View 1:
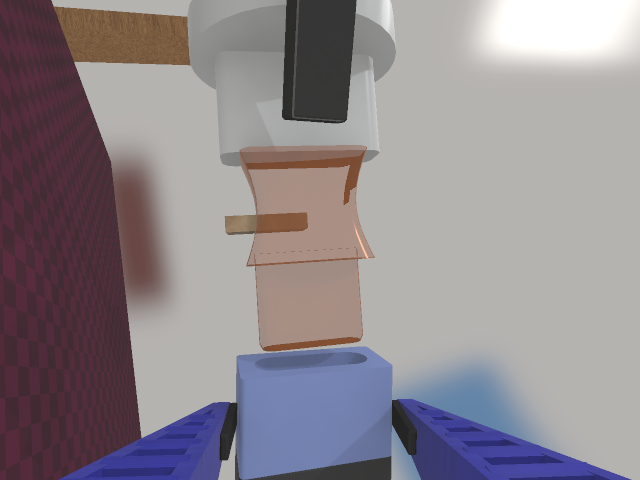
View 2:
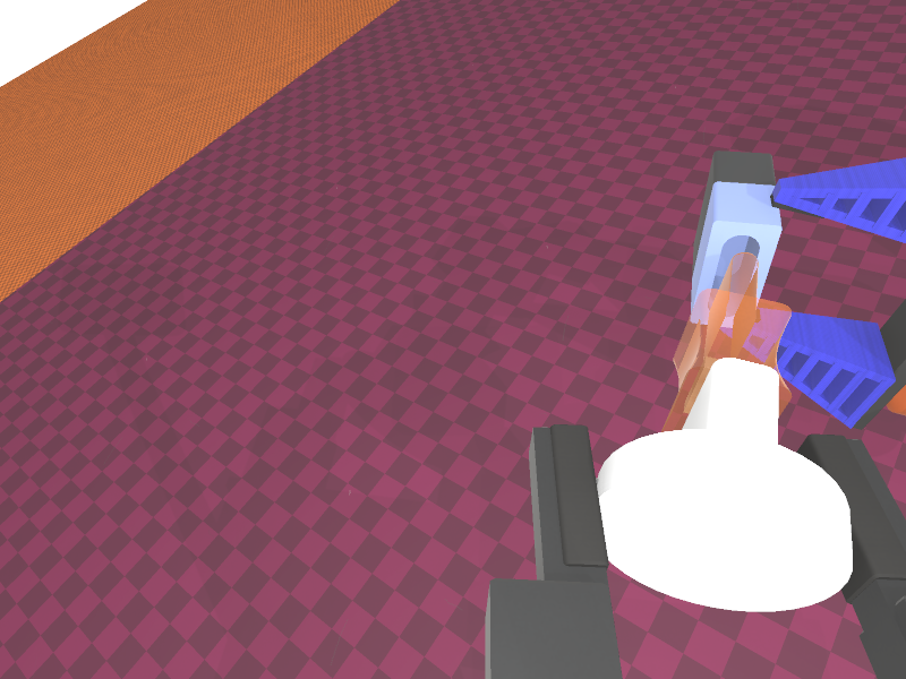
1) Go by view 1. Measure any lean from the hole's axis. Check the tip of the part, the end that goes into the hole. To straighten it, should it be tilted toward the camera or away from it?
Away from it

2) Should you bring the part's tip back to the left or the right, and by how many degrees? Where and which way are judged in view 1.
The left, 4°

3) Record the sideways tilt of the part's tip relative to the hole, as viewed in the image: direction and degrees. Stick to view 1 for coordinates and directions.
Right, 4°
